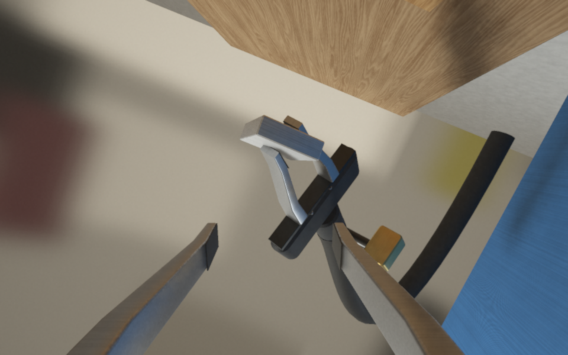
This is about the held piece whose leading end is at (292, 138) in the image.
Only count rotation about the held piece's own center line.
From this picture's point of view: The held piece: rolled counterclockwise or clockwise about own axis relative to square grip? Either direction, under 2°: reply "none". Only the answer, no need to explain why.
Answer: counterclockwise
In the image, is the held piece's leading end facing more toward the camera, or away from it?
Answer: toward
